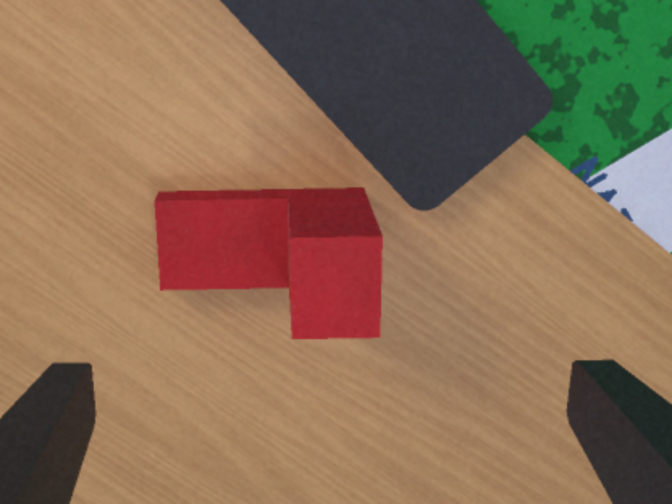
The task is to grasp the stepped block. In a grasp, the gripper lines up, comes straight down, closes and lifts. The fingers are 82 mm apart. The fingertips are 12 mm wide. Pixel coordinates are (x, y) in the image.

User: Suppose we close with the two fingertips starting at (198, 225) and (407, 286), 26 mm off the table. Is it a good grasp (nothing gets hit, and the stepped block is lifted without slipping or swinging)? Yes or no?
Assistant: Yes
